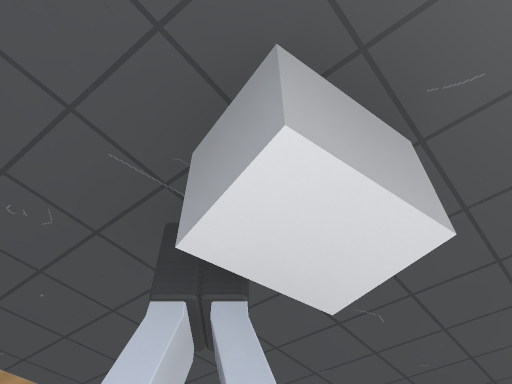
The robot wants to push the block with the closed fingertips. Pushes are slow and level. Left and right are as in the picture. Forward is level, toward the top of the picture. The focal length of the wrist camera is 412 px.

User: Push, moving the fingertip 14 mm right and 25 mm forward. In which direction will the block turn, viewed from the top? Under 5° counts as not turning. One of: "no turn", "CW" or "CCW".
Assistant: CW
